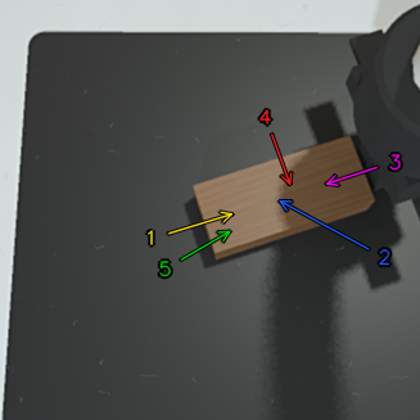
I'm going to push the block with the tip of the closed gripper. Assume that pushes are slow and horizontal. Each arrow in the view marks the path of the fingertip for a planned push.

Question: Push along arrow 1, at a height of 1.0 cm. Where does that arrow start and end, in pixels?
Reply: From (168, 233) to (231, 214)

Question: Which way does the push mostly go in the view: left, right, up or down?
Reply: right

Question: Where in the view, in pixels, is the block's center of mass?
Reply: (281, 198)

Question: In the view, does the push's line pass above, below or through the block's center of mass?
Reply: Through it

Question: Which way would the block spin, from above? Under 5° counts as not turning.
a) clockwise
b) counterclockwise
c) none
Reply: c
